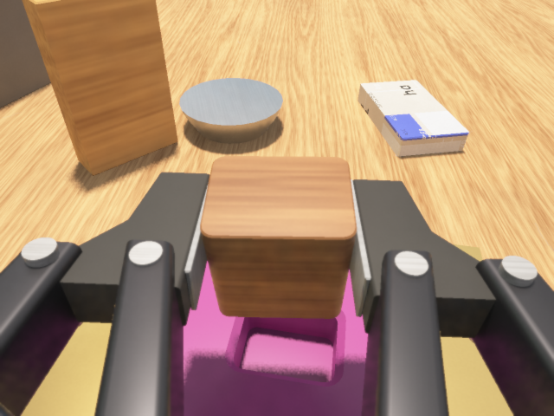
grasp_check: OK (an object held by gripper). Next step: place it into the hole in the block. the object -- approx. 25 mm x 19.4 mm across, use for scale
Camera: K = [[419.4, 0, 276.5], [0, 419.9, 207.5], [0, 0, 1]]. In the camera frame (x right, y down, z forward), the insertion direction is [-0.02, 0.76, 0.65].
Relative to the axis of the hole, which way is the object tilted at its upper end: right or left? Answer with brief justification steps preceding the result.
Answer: Bottom at [280, 277]
20 mm back along its center line: [279, 216]
If it were straight, that would be at [283, 207]
The difference has a component of 3.0 px left
At about 5.45 px/mm, that's 3.0 / 5.45 = 0.6 mm
Its upper end leans asin(0.6 / 20) = 2° that way, so its bottom points right
Answer: Left
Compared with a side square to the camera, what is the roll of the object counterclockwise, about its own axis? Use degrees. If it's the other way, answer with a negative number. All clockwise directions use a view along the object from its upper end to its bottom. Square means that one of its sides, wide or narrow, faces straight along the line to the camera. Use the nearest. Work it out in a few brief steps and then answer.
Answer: Across its bottom, its midline runs from [223, 276] to [338, 278]
Square to the camera, that would run from [223, 278] to [338, 276]
So it's rolled about 2° clockwise
Answer: -2
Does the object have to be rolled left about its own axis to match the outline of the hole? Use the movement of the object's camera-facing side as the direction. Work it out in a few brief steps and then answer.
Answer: Across its bottom, its midline runs from [223, 276] to [338, 278]
Matched to the hole, that would run from [224, 270] to [338, 285]
So it's rolled about 8° right
Answer: Yes
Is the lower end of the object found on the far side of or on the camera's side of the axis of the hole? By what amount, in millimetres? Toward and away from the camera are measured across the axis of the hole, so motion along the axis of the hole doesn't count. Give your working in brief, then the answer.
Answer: Bottom at [280, 277], hole at [287, 335]
Gap along the axis ≈ 26.1 mm
Pushed straight in, it lands at [278, 343]
Its miss has a component of 8.2 px towards the camera
Scale that way ≈ 3.43 px/mm
Offset = 8.2 / 3.43 = 2.4 mm
Answer: Camera's side, 2.4 mm
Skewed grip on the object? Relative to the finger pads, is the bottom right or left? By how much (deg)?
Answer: Right, 2°
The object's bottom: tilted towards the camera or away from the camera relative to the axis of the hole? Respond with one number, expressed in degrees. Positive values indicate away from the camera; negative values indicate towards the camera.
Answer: 7
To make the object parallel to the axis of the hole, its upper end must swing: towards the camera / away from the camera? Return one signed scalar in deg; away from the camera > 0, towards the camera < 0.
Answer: 7
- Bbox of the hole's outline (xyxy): [230, 297, 339, 380]
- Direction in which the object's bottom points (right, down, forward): [0.02, 0.67, 0.74]
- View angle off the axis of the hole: 32°
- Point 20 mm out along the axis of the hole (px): [290, 287]
